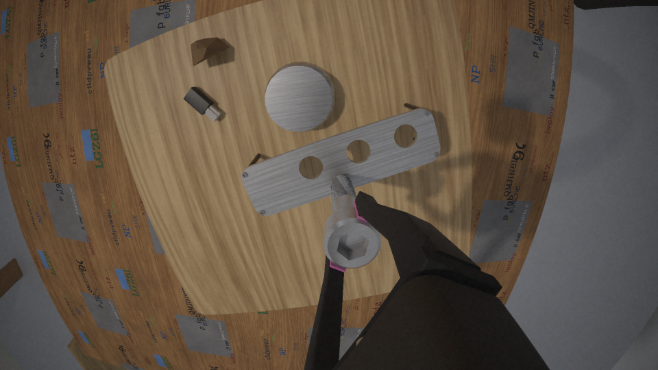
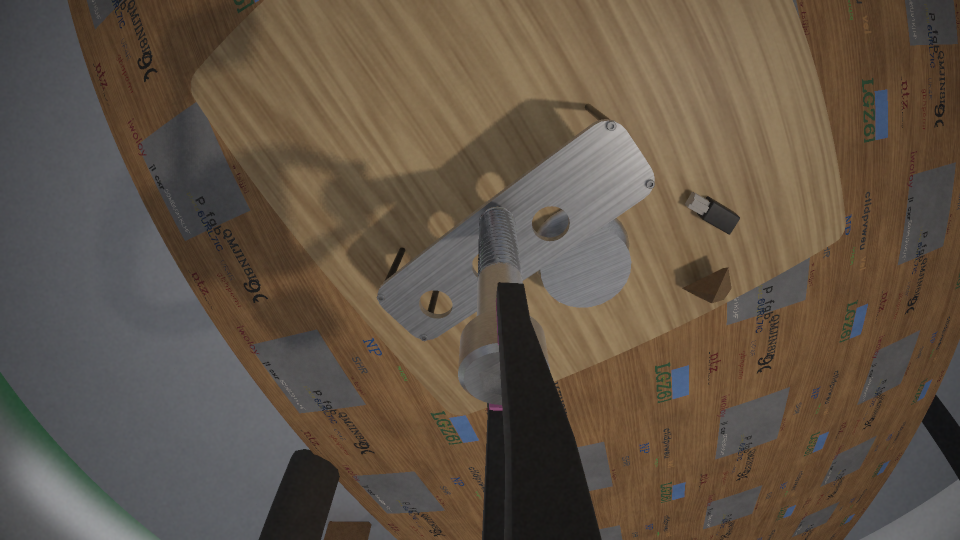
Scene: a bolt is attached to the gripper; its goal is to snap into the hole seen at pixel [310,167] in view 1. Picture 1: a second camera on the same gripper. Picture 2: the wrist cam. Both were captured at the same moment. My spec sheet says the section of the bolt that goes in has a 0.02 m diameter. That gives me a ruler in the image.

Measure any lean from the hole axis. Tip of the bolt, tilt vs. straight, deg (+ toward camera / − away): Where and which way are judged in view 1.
-5°

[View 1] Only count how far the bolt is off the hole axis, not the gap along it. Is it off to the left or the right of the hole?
right

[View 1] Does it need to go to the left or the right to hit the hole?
left

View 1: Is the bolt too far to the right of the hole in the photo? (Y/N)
Y

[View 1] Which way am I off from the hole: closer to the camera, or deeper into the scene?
Deeper into the scene.

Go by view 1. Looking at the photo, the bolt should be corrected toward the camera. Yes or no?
Yes
